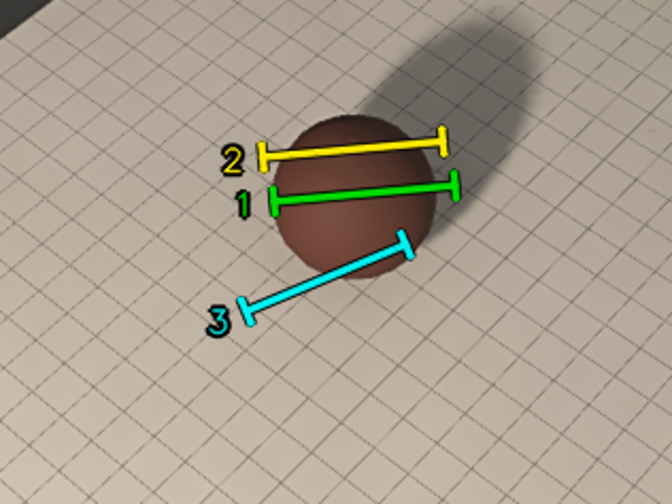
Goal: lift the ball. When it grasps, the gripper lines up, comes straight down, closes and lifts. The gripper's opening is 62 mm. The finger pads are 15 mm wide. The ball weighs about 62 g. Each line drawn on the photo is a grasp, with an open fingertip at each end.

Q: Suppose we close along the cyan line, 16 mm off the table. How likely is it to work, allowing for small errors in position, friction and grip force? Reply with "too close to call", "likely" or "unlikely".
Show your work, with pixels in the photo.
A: Open fingertips: [246, 311] and [405, 244]
Way in: a finger hits the ball at [395, 164].
Answer: unlikely
